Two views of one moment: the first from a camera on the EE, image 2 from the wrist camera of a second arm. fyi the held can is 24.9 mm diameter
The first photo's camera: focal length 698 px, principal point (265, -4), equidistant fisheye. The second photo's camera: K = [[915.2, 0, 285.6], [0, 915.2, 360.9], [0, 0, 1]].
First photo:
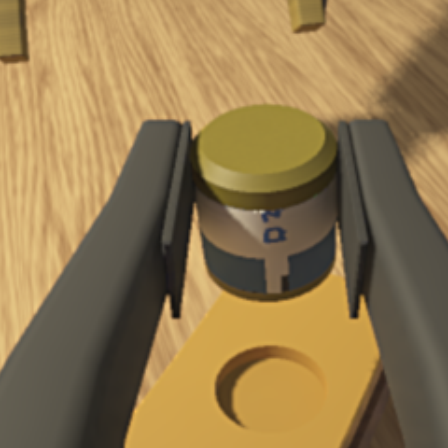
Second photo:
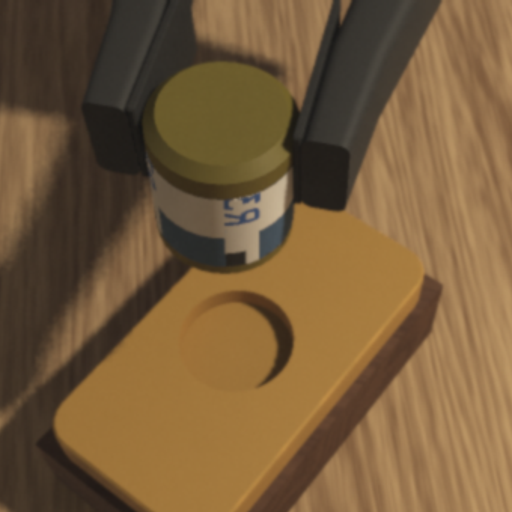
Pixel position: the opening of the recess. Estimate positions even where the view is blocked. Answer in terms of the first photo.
(271, 387)
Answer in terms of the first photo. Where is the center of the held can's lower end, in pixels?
(270, 261)
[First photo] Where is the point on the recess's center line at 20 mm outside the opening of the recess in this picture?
(271, 334)
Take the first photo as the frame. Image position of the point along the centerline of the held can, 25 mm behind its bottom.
(263, 157)
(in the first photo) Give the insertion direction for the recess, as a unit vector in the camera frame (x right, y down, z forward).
[0.00, 0.92, 0.39]
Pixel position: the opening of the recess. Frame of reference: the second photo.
(236, 339)
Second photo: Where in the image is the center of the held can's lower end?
(225, 222)
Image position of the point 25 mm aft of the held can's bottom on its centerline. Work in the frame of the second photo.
(222, 130)
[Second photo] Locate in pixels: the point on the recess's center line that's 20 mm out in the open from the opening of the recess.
(230, 292)
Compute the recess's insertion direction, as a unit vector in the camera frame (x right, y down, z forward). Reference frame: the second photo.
[0.01, 0.46, 0.89]
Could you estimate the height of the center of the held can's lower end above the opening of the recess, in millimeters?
43 mm
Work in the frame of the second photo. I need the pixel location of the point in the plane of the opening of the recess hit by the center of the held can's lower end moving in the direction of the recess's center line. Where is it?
(238, 336)
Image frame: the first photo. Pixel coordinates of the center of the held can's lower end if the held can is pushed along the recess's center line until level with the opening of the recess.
(269, 390)
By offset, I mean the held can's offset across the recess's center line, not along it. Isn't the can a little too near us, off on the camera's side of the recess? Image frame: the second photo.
No
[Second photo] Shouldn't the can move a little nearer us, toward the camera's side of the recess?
Yes
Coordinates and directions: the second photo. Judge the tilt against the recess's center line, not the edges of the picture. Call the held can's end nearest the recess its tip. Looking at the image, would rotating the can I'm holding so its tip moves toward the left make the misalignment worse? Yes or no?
Yes
